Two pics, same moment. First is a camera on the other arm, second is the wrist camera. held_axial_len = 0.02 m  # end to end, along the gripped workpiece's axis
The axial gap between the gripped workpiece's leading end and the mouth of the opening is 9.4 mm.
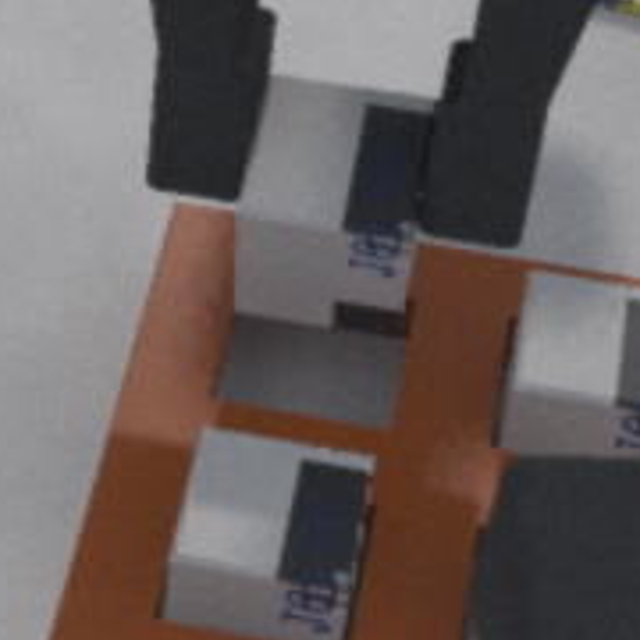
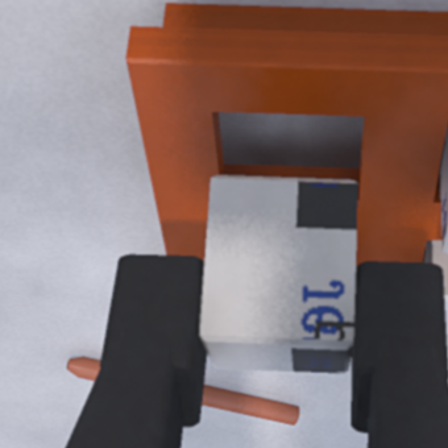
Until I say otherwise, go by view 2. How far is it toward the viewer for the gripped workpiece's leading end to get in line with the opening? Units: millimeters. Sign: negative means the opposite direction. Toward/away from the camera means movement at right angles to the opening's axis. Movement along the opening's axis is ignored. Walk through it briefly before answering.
View 2: leading end at [286, 200], opening at [289, 158]
View 1: leading end at [329, 258], opening at [314, 348]
Let g be the gap along the axis, d the offset away from view 2's camera, and s the offset to the right in view 2
s ≈ -0.1 mm
In view 2 it looks 5.2 mm out along the axis: 0.82 g + 0.57 d = 5.2
In view 1 it looks 9.6 mm out along the axis: 0.68 g - 0.73 d - 0.08 s = 9.6
Solving: g = 9.4 mm, d = -4.4 mm
Answer: -4.4
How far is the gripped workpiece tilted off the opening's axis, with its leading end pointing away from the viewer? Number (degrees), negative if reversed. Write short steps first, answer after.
If it were straight, the gripped workpiece would be seen about 57° from end-on
It's seen about 71° from end-on
Its back end leans 71 - 57 = 14° away from the viewer, so its leading end points toward the viewer
Answer: -14
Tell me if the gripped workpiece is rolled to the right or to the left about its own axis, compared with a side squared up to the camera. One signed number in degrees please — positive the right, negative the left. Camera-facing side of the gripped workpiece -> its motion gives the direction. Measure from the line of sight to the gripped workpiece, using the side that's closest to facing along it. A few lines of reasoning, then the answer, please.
Across its leading end, its midline runs from [221, 197] to [350, 202]
Square to the camera, that would run from [221, 197] to [350, 203]
So it's rolled about 2° to the left
Answer: -2
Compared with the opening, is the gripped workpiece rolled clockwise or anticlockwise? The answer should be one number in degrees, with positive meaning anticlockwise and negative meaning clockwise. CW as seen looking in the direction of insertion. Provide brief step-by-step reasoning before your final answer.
Across its leading end, its midline runs from [221, 197] to [350, 202]
Matched to the opening, that would run from [221, 197] to [350, 202]
So it's rolled about 0°
Answer: 0
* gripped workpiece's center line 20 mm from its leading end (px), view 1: [339, 153]
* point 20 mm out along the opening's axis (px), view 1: [331, 216]
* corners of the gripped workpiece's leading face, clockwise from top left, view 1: [268, 183], [417, 207], [393, 336], [240, 310]
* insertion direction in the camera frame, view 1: [0.01, 0.65, 0.76]
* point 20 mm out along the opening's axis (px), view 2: [282, 291]
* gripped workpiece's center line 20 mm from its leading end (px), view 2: [278, 357]
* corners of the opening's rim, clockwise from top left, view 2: [211, 111], [365, 116], [359, 200], [221, 195]
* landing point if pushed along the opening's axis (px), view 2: [289, 138]
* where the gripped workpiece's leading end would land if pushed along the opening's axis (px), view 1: [321, 318]
